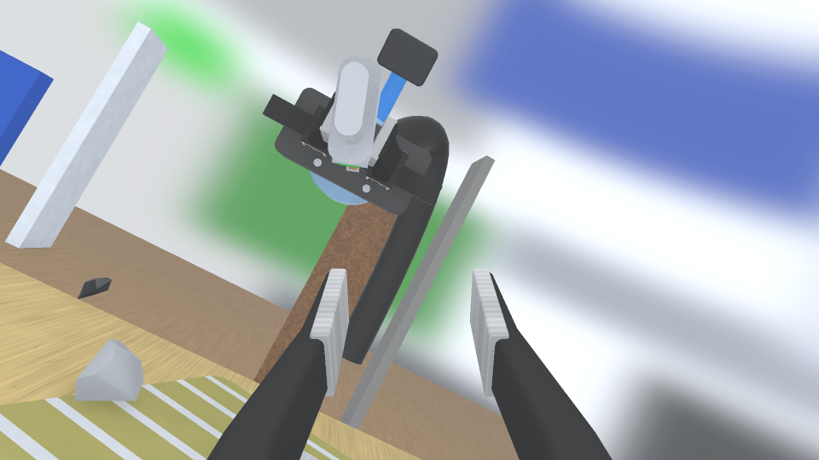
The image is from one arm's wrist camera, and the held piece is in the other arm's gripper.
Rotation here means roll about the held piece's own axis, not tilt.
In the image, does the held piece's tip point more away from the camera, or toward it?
Toward
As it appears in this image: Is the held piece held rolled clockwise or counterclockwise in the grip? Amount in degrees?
Counterclockwise, 19.3 deg
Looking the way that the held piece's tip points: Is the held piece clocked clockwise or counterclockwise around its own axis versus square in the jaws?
Clockwise
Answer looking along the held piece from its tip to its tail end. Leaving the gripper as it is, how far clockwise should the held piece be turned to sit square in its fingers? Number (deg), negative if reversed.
+19.3
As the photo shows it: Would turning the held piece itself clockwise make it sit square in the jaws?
Yes
